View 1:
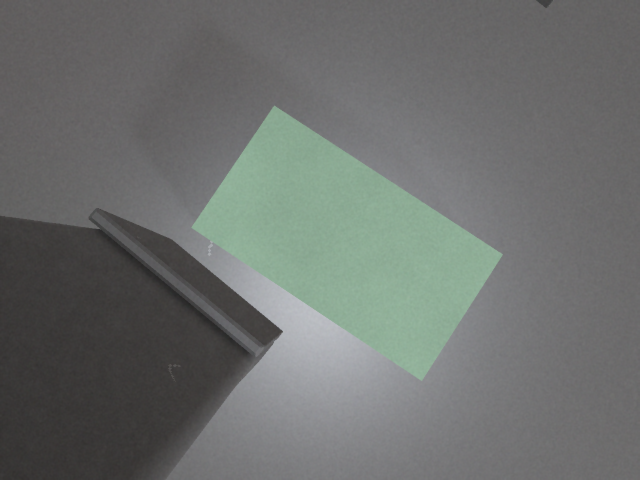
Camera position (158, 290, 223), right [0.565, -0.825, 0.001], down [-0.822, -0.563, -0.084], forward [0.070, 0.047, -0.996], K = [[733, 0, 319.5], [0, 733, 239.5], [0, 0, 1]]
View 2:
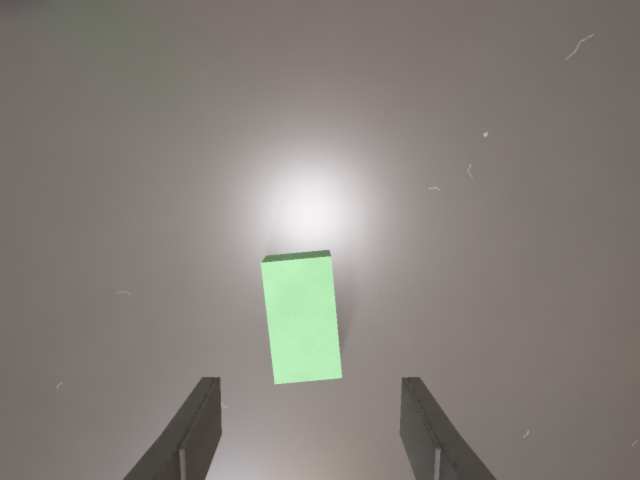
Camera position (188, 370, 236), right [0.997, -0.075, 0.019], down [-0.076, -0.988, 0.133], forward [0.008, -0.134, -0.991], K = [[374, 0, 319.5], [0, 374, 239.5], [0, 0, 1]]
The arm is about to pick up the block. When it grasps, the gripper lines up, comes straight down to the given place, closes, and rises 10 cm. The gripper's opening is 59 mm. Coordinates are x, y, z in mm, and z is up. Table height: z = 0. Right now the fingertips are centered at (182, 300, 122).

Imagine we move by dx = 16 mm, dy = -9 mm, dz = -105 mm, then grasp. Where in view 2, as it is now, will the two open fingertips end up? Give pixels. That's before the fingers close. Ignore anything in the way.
(291, 318) and (388, 318)

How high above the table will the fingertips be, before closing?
17 mm

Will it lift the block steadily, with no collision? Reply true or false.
false

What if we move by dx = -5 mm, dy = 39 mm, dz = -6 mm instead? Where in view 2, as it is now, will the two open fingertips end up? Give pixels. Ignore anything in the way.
(198, 285) and (376, 286)

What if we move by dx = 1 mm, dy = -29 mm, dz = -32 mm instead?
(250, 426) and (389, 426)

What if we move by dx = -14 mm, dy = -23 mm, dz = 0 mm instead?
(186, 473) and (361, 472)

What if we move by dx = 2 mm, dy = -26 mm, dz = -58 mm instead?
(260, 387) and (380, 387)
